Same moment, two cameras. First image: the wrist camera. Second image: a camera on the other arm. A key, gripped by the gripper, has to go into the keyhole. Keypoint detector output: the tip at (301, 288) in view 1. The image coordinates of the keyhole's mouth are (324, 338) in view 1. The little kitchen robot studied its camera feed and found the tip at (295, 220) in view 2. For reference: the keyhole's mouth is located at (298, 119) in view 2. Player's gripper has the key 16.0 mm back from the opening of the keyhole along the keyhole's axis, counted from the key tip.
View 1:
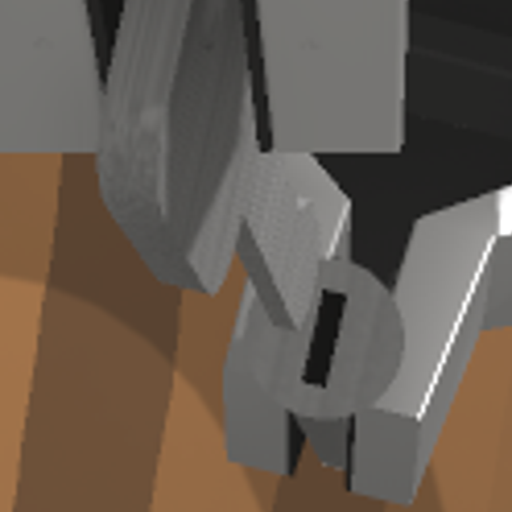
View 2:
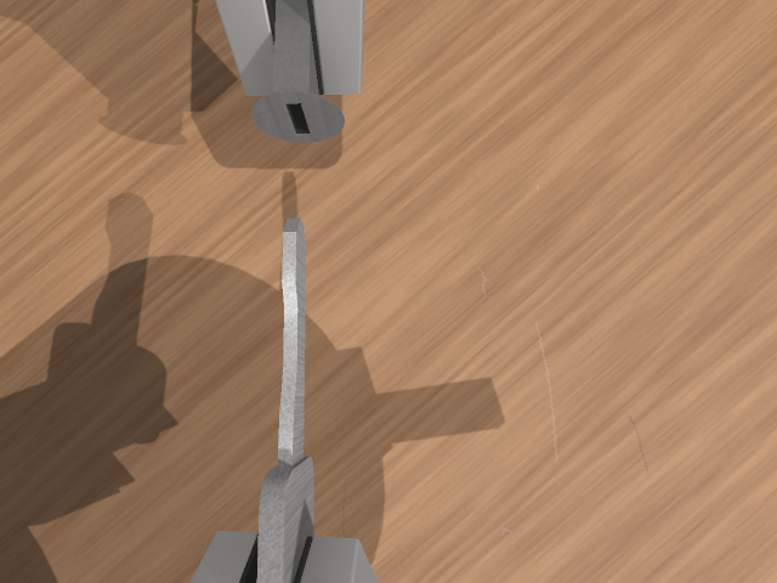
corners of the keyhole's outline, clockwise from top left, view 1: (323, 288), (347, 295), (325, 388), (301, 381)
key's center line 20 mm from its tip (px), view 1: (268, 204)
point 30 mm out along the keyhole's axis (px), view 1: (281, 231)
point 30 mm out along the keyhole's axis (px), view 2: (294, 315)
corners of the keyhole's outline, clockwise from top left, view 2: (285, 103), (300, 103), (310, 133), (296, 133)
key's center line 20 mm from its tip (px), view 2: (293, 359)
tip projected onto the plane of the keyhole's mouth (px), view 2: (297, 119)
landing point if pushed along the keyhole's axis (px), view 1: (322, 338)

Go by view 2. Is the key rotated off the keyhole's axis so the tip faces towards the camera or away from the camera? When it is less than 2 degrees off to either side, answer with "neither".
neither

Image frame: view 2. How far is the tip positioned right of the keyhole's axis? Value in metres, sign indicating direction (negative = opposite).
0.000
